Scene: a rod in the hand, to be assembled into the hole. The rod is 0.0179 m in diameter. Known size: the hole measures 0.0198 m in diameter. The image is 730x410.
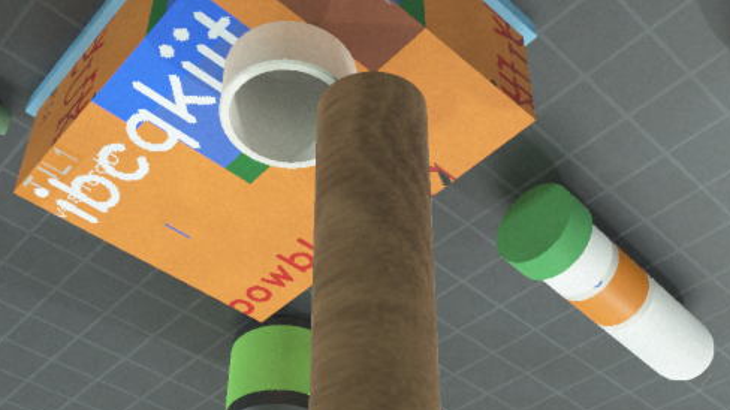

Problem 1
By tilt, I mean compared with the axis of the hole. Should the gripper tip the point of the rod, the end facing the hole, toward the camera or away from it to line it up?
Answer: Away from it
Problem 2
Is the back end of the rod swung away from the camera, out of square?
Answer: Yes
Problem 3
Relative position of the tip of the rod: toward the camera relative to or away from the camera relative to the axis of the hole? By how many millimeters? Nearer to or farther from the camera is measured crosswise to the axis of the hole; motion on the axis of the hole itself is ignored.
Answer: toward, 4 mm
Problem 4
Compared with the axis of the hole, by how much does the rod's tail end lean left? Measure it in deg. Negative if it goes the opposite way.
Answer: -1
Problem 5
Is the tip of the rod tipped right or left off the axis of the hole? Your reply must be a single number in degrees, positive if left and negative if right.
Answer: 1
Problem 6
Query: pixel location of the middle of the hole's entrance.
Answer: (288, 118)
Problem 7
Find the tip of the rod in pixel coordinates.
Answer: (372, 112)
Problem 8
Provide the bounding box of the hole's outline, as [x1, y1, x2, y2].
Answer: [228, 69, 346, 162]
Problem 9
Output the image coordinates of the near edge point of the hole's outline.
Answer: (287, 69)
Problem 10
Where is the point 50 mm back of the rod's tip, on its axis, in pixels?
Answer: (374, 387)
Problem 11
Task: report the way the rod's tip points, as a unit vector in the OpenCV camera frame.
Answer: [0.00, -0.88, 0.47]
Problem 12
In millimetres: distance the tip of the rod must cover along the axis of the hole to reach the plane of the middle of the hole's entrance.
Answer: 3 mm
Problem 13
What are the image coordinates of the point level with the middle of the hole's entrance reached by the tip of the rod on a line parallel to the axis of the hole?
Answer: (371, 101)
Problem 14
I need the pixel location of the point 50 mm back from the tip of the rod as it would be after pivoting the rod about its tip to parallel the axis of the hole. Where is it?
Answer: (372, 364)
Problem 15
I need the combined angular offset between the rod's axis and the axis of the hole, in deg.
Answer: 7 degrees
